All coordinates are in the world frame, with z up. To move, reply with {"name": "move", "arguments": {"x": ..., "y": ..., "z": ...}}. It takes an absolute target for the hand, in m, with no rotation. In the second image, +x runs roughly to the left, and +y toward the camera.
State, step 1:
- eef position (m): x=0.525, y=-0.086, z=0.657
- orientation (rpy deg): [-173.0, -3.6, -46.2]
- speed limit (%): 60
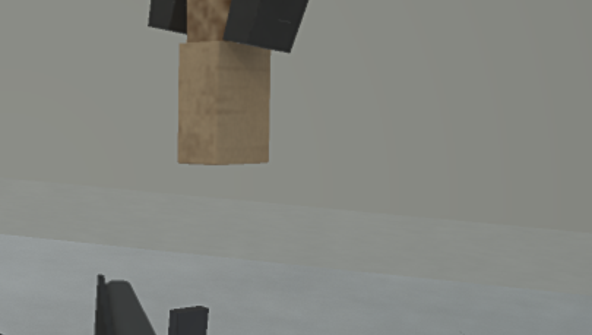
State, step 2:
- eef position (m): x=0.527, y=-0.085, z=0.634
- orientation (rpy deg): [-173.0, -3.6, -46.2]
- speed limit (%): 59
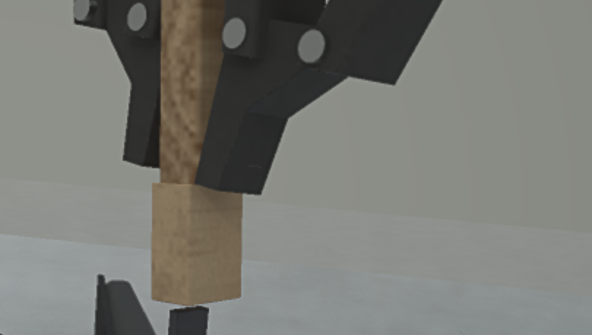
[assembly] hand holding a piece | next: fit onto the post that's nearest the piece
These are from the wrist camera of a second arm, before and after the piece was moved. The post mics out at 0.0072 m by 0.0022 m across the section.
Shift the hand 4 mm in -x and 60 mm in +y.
{"name": "move", "arguments": {"x": 0.523, "y": -0.025, "z": 0.634}}
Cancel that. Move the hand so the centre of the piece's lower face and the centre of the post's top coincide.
{"name": "move", "arguments": {"x": 0.528, "y": -0.086, "z": 0.632}}
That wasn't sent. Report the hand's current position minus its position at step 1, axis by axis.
x=0.002, y=0.001, z=-0.023
